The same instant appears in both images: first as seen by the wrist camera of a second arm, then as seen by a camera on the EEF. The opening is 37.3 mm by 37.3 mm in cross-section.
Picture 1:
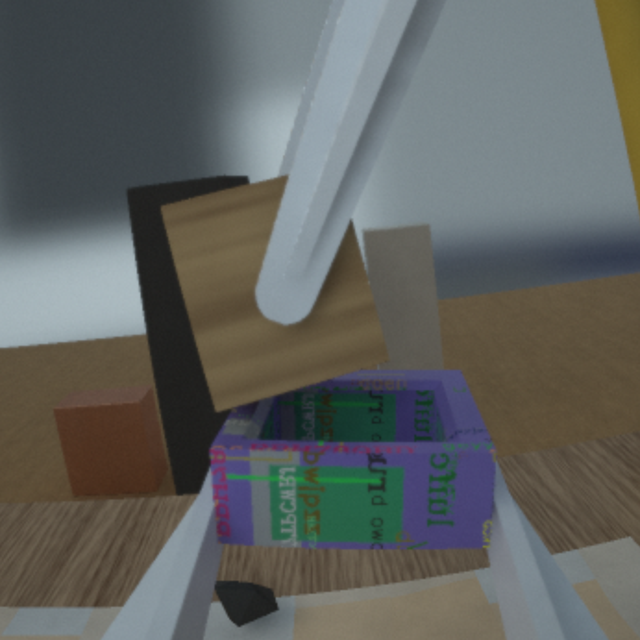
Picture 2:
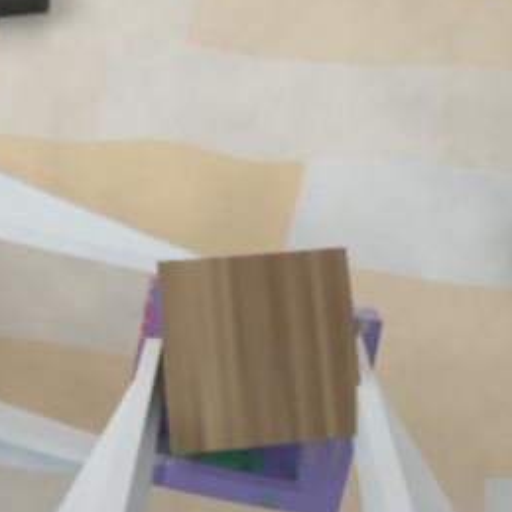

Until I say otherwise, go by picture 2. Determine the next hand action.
Swing the grasped workpiece's back end 8° left and 14° down in the image, pivoting on its leading end. Roll it 16° clockwise, as seen from its back end. Move the grasped workpiece 1.8 mm left and 13.1 mm down in the image. Then guide it straight in.

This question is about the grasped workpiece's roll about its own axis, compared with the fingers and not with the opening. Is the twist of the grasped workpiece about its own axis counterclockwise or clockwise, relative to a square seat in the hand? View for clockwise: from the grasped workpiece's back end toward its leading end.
Counterclockwise
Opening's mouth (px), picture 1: [353, 407]
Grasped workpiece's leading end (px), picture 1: [291, 376]
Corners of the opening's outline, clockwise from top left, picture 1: [278, 380], [433, 382], [449, 438], [253, 435]
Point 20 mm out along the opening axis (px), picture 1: [354, 315]
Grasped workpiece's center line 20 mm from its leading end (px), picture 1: [266, 285]
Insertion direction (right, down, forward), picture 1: [0.00, 0.99, 0.10]
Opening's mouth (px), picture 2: [236, 401]
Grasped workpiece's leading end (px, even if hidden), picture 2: [243, 355]
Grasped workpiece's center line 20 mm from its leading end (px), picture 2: [251, 352]
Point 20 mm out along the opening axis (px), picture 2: [230, 426]
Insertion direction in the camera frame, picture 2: [0.09, 0.08, 0.99]
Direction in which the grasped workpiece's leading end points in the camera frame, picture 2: [-0.05, 0.32, 0.95]
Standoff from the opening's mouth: 6.8 mm
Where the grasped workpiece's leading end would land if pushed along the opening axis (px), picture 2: [244, 349]
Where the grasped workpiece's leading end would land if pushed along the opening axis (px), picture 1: [292, 406]
